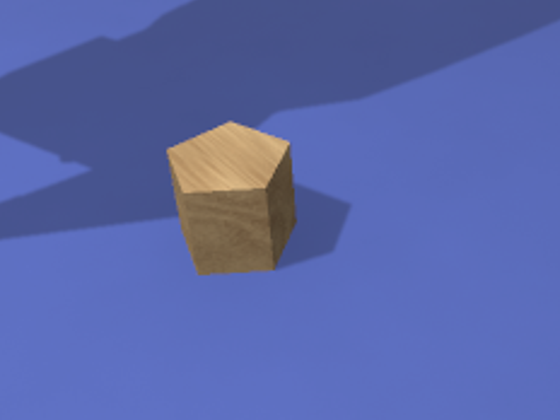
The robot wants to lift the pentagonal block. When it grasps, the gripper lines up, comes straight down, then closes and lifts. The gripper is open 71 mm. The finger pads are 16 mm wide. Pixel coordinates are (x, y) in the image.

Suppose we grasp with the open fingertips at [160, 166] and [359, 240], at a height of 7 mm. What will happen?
It's held firmly, and lifts cleanly.
